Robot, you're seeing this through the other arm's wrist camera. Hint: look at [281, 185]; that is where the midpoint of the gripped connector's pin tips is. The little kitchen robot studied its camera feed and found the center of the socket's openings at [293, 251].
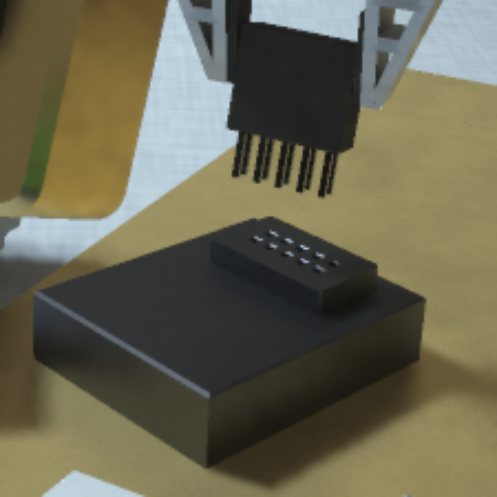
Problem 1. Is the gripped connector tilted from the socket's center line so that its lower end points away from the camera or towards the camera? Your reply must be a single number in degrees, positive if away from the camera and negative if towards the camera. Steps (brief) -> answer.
If it were straight, the gripped connector would be seen about 68° from end-on
It's seen about 78° from end-on
Its tail end leans 78 - 68 = 10° away from the camera, so its lower end points towards the camera
Final answer: -10

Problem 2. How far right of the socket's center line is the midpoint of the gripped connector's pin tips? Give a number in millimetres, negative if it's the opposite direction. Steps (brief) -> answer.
Lower end at [281, 185], socket at [293, 251]
Gap along the axis ≈ 17.6 mm
Pushed straight in, it lands at [277, 256]
Its miss has a component of 15.8 px left
Scale that way ≈ 4.35 px/mm
Offset = 15.8 / 4.35 = 3.6 mm
Final answer: -3.6

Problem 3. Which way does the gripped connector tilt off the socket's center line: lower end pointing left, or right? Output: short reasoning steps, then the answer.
Lower end at [281, 185]
30 mm back along its center line: [304, 53]
If it were straight, that would be at [290, 56]
The difference has a component of 13.9 px right
At about 4.62 px/mm, that's 13.9 / 4.62 = 3.0 mm
Its tail end leans asin(3.0 / 30) = 6° that way, so its lower end points left
Final answer: left

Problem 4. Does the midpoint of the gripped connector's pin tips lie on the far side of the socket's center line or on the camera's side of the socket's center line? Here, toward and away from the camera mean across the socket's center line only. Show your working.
Lower end at [281, 185], socket at [293, 251]
Gap along the axis ≈ 17.6 mm
Pushed straight in, it lands at [277, 256]
Its miss has a component of 6.2 px towards the camera
Scale that way ≈ 1.85 px/mm
Offset = 6.2 / 1.85 = 3.4 mm
Final answer: camera's side

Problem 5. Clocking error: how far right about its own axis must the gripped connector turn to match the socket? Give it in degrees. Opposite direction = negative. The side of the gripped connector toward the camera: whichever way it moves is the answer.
-26

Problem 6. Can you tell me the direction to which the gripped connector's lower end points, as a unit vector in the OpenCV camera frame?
[-0.18, 0.96, 0.21]

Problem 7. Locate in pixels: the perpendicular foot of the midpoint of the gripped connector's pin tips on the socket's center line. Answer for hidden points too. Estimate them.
[298, 181]
